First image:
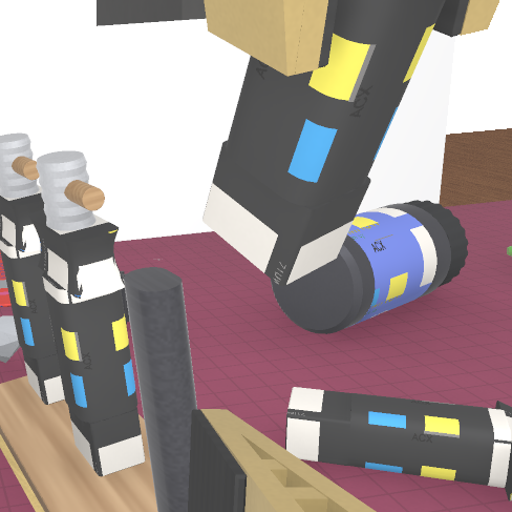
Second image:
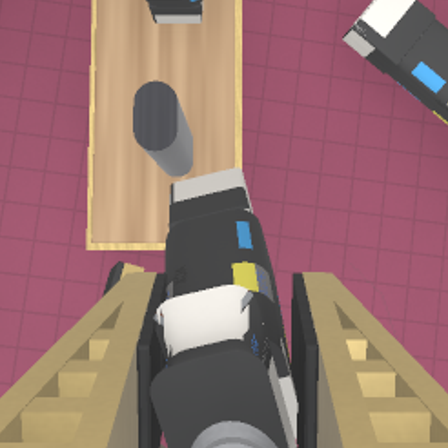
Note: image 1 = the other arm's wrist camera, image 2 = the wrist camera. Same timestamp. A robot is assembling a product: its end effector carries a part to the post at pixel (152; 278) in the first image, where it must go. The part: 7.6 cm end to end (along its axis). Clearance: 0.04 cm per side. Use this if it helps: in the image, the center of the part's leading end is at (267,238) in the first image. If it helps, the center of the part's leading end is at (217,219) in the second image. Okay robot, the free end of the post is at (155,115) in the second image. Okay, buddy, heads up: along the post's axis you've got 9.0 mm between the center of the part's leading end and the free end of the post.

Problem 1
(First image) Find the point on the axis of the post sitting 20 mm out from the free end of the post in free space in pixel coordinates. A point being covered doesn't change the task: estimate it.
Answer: (137,168)
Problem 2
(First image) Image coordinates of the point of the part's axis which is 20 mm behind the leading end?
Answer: (306,130)
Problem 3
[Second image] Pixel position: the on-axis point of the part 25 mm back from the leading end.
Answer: (223,297)
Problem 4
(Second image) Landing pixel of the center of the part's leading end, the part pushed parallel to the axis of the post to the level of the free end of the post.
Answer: (218,220)
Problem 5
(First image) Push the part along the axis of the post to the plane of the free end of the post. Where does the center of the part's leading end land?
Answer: (272,292)
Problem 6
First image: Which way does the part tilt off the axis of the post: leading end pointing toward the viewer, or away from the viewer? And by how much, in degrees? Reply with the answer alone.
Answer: 25° away
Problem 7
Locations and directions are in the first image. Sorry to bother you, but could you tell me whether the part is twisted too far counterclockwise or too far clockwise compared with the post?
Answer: Counterclockwise
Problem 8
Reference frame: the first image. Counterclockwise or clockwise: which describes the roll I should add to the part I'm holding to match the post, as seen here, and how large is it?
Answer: Clockwise, 14°.
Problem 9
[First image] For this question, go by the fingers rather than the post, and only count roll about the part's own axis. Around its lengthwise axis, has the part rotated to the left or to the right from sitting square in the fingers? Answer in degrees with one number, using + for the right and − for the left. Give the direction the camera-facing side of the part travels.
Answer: +14
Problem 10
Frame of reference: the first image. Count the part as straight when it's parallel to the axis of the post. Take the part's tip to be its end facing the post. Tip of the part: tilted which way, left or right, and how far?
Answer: 16° to the left
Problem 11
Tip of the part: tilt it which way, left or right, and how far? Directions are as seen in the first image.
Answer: 16° to the right
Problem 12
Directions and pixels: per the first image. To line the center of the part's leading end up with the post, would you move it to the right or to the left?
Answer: left
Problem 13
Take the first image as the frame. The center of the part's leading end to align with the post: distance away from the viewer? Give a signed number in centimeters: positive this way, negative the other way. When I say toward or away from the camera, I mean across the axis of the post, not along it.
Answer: +1.18
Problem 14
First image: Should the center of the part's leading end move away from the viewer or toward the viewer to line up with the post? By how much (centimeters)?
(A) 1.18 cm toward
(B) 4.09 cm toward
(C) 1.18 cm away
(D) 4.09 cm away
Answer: C
